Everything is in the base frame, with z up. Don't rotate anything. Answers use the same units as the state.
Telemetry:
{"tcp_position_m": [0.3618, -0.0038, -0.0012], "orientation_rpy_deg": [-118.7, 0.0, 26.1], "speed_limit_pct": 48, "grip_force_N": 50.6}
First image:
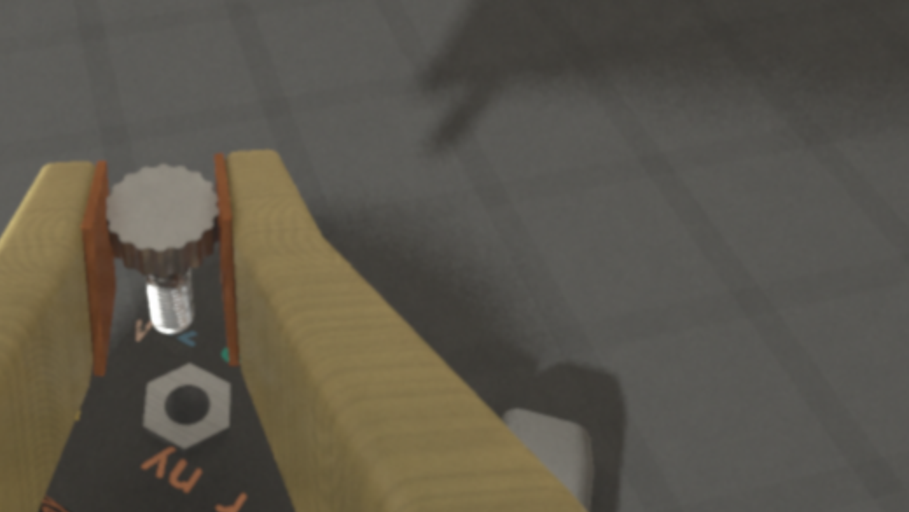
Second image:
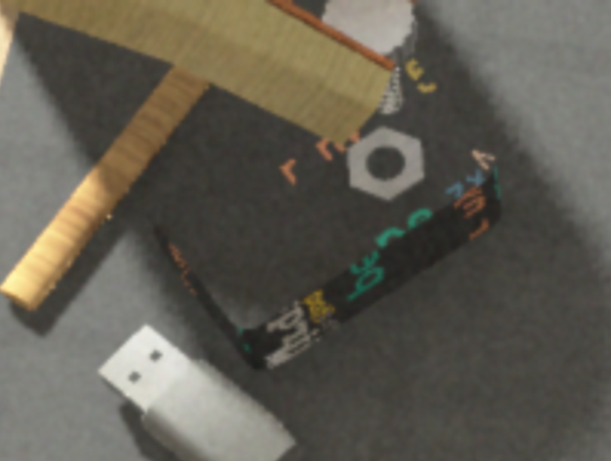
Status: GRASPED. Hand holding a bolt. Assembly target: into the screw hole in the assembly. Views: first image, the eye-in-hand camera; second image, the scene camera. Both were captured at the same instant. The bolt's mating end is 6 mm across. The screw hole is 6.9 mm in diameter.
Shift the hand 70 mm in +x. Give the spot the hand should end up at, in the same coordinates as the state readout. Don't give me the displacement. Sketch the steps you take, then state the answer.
Now at [0.3618, -0.0038, -0.0012]
Move by [0.0700, 0.0000, 0.0000]
x: 0.3618 + 0.0700 = 0.4318
y: -0.0038 + 0.0000 = -0.0038
z: -0.0012 + 0.0000 = -0.0012
Answer: [0.4318, -0.0038, -0.0012]

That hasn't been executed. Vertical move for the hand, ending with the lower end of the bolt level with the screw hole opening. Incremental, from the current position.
[0.0000, 0.0000, -0.0188]

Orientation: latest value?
[-118.7, 0.0, 26.1]
